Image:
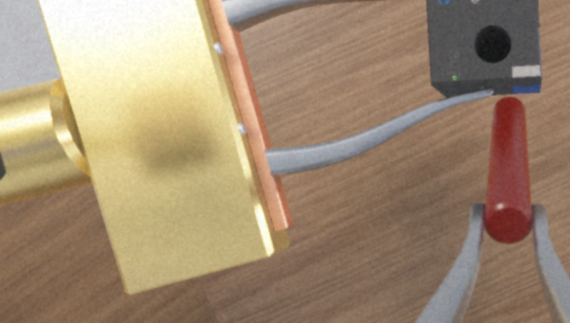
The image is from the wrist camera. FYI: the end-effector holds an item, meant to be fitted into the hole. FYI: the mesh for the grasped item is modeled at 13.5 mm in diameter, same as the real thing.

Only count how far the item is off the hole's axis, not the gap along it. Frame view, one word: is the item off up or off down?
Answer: down
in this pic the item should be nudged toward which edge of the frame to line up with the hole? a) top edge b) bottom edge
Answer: a
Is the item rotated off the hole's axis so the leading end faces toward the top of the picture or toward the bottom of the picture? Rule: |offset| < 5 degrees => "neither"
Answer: up
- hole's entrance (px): (492, 44)
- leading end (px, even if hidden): (509, 111)
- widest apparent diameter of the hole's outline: 38 px
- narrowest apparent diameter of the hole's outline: 37 px
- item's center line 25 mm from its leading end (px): (509, 134)
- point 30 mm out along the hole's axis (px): (487, 27)
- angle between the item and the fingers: 0 degrees
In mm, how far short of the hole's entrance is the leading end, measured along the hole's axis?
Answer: Can't tell exactly when looking along the axis: probably 6 to 32 mm. A look from the side would help.
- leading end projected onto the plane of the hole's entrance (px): (510, 113)
